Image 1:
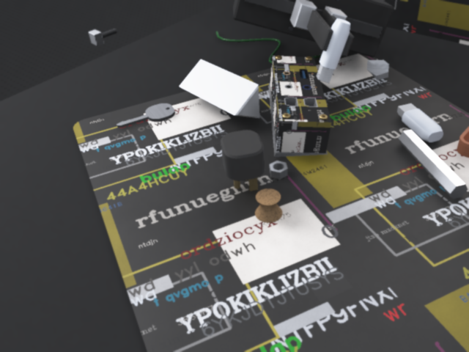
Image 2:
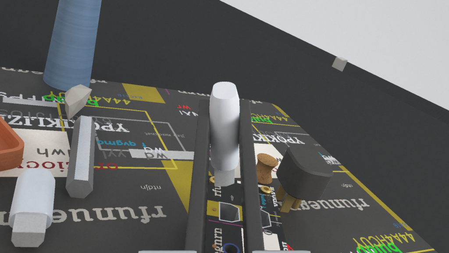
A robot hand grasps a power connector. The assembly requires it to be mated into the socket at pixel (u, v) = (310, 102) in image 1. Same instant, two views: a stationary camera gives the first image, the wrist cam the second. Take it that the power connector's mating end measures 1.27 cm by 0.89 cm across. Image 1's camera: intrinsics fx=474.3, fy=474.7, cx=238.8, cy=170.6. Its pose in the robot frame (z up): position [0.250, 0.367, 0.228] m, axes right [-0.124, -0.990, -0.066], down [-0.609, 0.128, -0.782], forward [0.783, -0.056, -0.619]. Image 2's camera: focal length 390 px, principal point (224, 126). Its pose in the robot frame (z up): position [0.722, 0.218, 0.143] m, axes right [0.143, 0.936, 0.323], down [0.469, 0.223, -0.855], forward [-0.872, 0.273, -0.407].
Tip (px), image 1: (322, 79)
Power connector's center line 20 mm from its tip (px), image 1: (331, 54)
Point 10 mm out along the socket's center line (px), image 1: (311, 91)
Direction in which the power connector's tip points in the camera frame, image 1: [-0.26, 0.85, 0.46]
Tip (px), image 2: (224, 177)
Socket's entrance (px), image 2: (229, 212)
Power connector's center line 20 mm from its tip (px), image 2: (224, 142)
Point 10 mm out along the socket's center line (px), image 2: (234, 195)
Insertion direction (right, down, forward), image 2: [-0.23, 0.88, 0.42]
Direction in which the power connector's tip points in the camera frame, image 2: [0.00, 0.82, 0.58]
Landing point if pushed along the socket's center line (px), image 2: (214, 211)
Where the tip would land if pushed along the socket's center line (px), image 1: (318, 101)

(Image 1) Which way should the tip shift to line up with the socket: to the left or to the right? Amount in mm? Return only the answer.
Left, 6.8 mm

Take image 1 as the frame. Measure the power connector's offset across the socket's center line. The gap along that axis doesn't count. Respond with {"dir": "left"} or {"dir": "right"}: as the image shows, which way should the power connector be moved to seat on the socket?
{"dir": "left"}

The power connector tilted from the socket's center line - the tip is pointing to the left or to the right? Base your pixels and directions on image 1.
Left

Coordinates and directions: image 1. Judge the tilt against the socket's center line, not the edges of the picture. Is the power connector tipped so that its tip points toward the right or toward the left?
Its tip points toward the left.

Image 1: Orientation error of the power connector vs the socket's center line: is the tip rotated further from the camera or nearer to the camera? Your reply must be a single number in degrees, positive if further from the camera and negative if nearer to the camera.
-12

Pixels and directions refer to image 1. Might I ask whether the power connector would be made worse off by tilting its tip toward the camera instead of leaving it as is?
Yes

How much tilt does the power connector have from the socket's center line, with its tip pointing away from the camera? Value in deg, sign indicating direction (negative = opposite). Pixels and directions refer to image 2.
12

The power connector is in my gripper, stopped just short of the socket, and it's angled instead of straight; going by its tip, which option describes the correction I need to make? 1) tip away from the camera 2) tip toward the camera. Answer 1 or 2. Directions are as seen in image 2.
2
